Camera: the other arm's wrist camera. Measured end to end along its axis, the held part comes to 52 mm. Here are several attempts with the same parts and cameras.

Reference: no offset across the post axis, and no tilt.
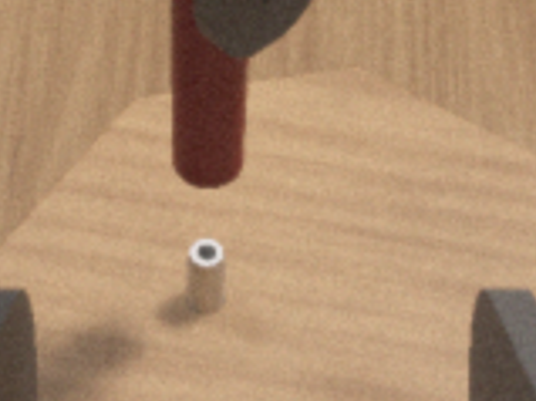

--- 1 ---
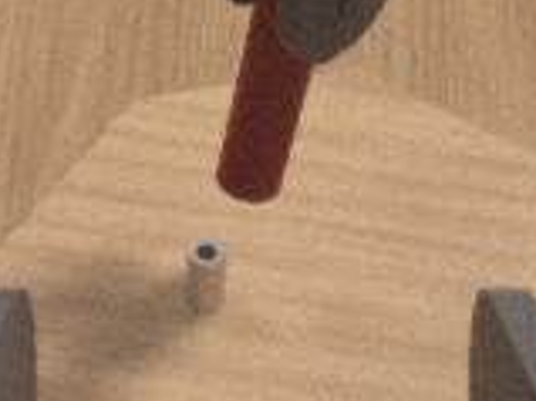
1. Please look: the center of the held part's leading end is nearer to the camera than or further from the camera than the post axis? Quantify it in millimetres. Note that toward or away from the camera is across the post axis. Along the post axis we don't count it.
6 mm further
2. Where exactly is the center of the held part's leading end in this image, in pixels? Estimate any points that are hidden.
(248, 181)

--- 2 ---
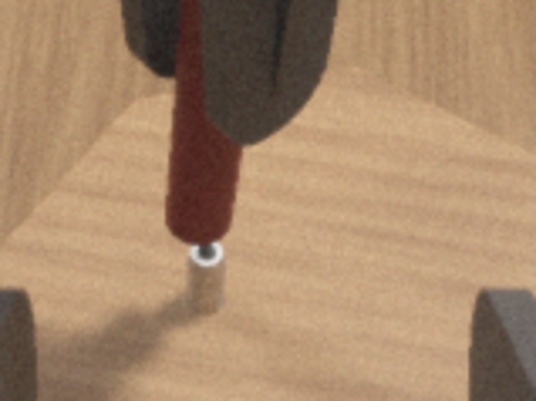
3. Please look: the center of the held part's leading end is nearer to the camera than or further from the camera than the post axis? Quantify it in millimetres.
1 mm nearer
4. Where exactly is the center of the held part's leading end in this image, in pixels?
(198, 218)

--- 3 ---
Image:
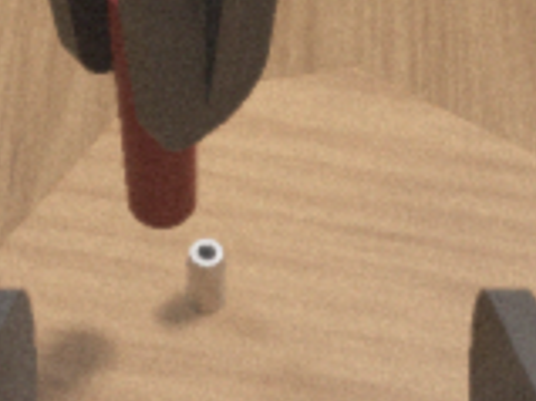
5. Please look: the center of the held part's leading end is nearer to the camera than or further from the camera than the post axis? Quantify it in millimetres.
2 mm nearer
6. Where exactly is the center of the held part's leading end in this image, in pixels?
(162, 199)

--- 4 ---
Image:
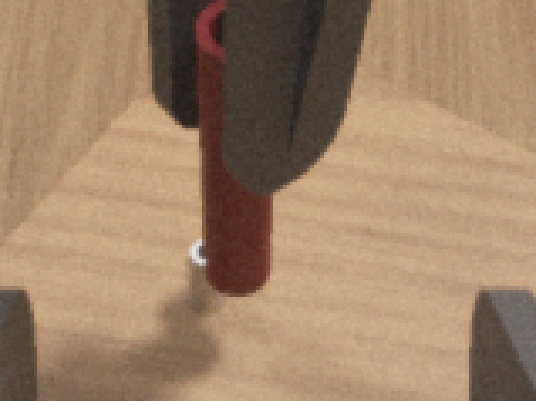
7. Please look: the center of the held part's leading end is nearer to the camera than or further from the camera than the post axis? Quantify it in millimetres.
5 mm nearer
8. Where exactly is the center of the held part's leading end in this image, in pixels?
(237, 269)

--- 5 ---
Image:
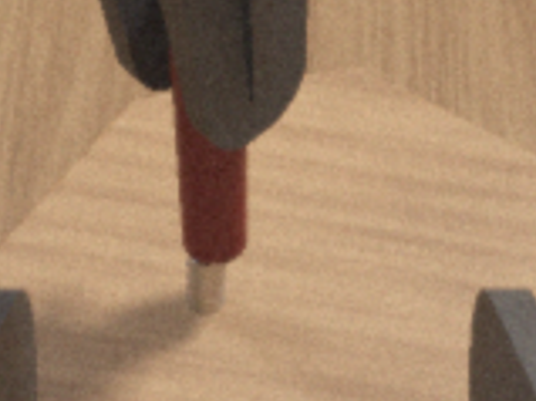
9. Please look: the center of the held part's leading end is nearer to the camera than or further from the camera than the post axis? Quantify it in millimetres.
0 mm
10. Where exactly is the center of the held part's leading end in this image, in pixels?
(214, 240)

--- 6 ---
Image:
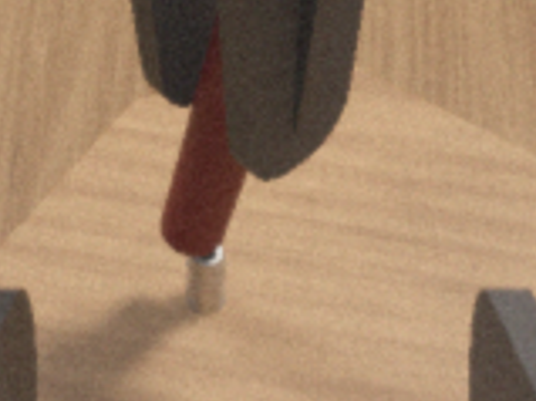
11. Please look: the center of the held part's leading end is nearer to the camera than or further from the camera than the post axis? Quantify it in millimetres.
0 mm
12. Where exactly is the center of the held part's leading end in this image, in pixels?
(192, 229)

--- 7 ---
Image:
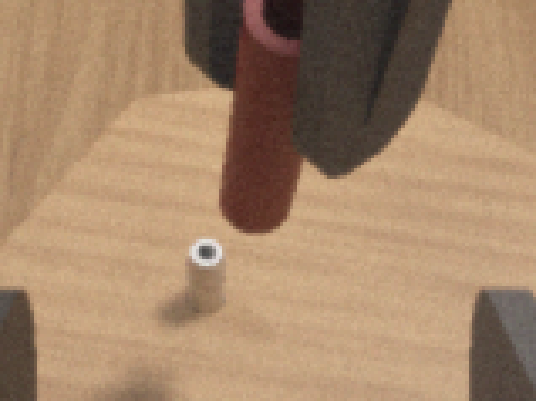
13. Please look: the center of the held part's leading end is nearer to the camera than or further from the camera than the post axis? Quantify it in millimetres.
8 mm nearer
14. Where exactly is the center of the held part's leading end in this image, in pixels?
(255, 201)
